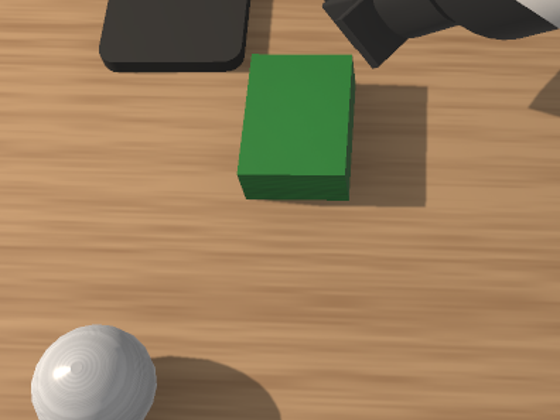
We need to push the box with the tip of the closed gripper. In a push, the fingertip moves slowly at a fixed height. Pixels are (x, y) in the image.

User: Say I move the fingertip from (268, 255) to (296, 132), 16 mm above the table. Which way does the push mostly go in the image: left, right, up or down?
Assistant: up

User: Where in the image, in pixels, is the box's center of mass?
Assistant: (299, 126)

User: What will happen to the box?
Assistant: It slides along with almost no turn.
